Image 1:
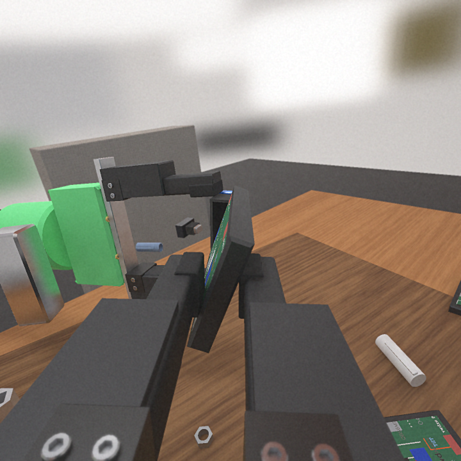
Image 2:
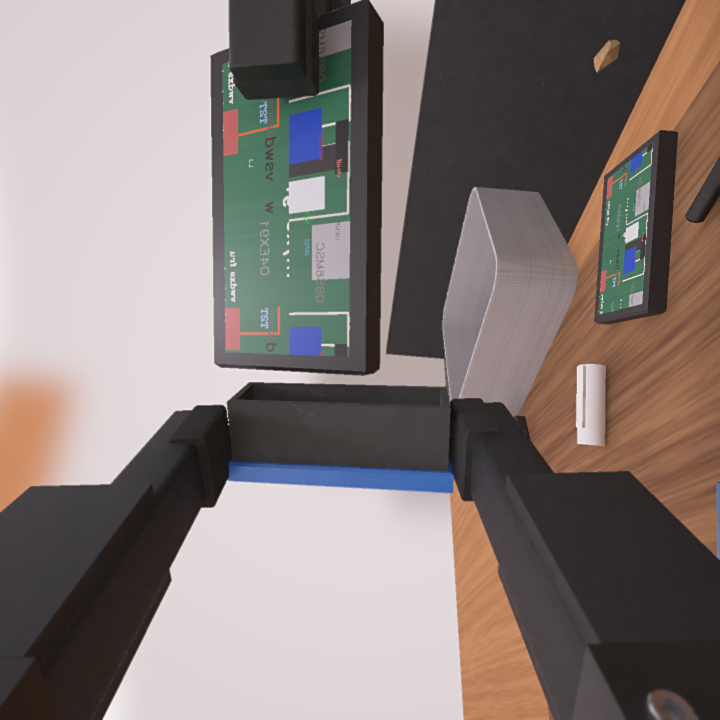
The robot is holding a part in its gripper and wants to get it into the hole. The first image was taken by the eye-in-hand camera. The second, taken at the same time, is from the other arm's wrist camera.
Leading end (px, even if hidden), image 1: (228, 222)
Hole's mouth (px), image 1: (221, 239)
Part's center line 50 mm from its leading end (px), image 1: (224, 252)
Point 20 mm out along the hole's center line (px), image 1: (213, 250)
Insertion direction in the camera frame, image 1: [0.24, -0.33, 0.91]
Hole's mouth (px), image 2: (340, 393)
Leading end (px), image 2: (292, 370)
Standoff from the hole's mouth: 4.7 mm
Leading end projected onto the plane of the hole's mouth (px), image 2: (293, 385)
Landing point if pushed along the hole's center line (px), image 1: (229, 220)
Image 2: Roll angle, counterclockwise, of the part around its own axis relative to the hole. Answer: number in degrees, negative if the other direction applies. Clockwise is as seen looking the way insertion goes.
-19
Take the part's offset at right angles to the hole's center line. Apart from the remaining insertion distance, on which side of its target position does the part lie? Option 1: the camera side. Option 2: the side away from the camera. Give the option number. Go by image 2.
2
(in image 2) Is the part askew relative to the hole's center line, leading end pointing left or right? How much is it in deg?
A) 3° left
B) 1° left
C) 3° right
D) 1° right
A
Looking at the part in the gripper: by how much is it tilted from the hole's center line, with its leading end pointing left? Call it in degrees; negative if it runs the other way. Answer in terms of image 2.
+3
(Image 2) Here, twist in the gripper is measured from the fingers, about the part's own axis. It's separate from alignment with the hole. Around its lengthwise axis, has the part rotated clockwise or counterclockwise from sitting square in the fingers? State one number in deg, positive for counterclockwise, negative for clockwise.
-19
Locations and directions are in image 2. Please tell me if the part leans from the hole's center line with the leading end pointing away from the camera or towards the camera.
Towards
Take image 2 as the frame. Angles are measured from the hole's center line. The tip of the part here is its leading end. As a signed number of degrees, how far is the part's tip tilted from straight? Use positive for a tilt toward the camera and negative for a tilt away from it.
+12°
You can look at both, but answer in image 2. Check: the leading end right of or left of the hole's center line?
Left
